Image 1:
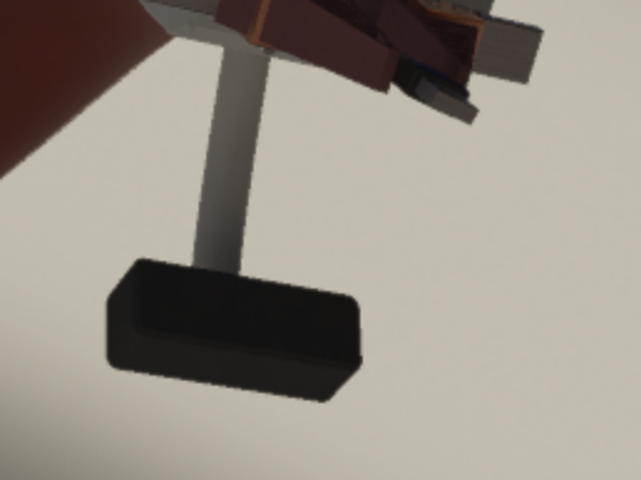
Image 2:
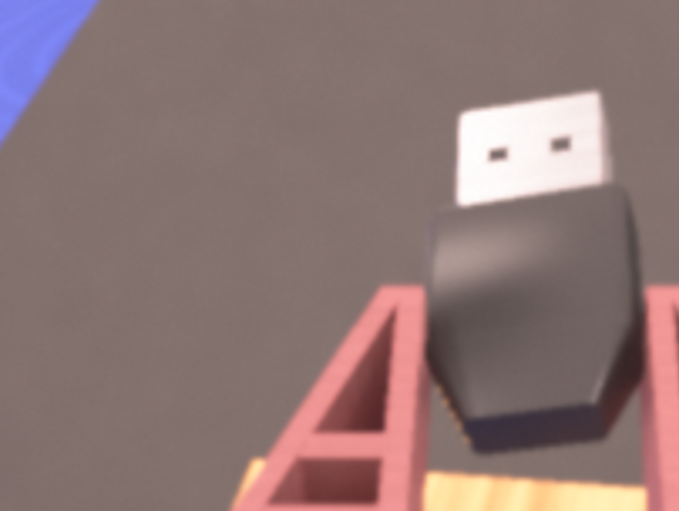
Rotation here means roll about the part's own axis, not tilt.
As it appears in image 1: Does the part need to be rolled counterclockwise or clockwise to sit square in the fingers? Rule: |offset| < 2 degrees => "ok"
Counterclockwise

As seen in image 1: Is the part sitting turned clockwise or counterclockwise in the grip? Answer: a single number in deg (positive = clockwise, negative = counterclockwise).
13
